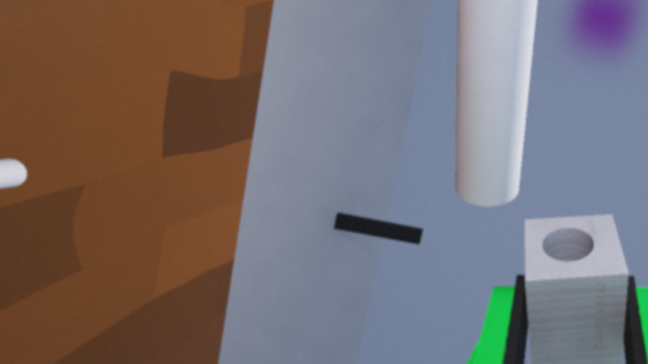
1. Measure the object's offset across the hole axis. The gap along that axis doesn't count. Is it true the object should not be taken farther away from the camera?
No
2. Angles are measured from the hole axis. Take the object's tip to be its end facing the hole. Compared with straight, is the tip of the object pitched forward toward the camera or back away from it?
The tip is pitched back away from the camera.
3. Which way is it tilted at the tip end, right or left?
left
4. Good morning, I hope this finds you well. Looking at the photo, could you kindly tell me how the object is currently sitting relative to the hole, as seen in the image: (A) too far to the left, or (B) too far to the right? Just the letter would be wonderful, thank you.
A
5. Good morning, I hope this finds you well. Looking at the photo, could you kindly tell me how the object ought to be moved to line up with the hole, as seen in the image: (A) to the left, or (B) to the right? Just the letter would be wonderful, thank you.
B
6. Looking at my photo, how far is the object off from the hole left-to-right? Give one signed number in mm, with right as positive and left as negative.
-15.2 mm
